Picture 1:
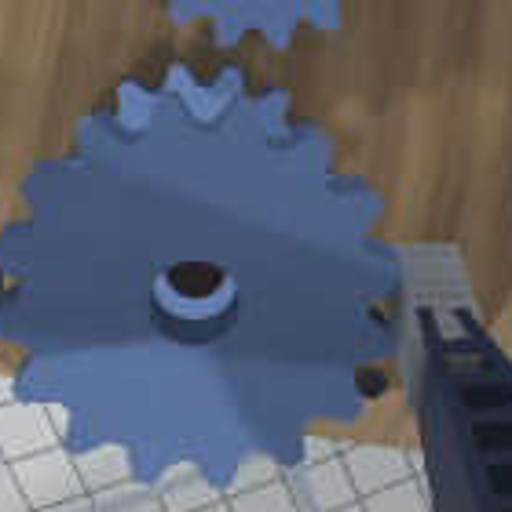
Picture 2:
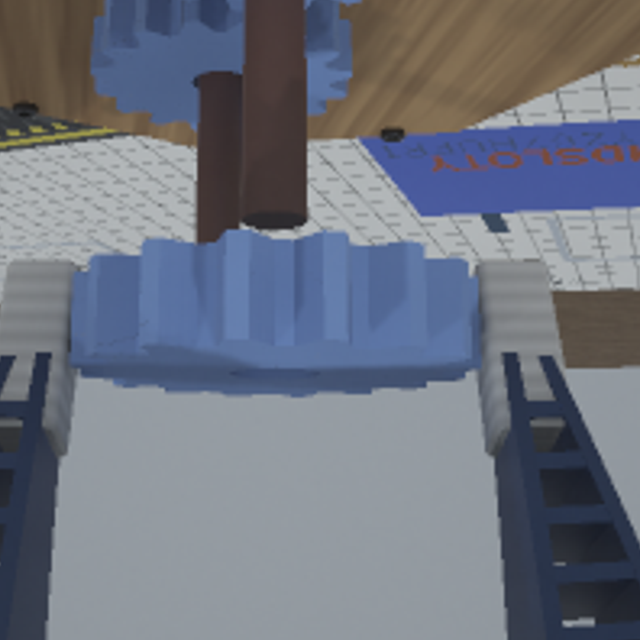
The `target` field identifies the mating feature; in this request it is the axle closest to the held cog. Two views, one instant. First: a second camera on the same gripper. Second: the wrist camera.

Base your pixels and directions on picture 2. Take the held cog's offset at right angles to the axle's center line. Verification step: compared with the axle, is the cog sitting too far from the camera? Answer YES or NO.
YES
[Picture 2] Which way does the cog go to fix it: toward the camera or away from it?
Toward the camera, 1 mm.
